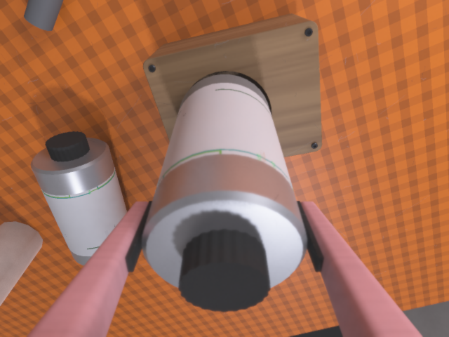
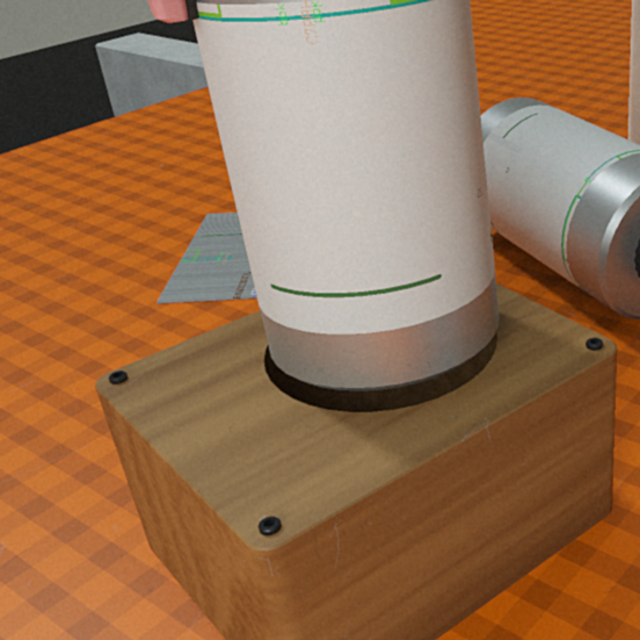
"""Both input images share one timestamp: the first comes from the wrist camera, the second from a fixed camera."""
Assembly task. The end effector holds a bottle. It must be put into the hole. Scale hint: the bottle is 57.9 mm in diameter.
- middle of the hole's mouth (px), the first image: [226, 117]
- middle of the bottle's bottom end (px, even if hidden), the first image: [224, 117]
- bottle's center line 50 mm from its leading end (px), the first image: [224, 163]
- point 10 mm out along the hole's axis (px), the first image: [226, 123]
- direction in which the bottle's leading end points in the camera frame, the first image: [0.00, -0.60, 0.80]
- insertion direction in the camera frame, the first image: [0.00, -0.54, 0.84]
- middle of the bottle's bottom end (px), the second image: [386, 335]
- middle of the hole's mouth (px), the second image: [381, 343]
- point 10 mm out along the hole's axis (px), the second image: [377, 309]
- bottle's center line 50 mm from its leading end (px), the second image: [355, 141]
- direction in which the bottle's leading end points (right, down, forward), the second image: [0.08, 0.87, 0.48]
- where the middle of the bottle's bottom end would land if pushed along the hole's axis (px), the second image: [387, 342]
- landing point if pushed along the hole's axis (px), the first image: [224, 116]
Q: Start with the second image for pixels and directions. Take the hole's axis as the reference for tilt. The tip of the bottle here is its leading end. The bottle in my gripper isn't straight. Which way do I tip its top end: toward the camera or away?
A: Toward the camera.
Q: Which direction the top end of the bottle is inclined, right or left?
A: It is inclined to the left.
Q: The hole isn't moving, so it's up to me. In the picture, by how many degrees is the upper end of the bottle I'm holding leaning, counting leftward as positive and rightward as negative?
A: 2°
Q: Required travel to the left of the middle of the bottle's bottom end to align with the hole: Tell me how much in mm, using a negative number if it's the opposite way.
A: +1
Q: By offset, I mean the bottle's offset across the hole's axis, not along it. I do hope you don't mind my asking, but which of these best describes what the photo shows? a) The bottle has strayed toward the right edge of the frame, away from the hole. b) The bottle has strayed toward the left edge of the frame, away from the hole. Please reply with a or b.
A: a
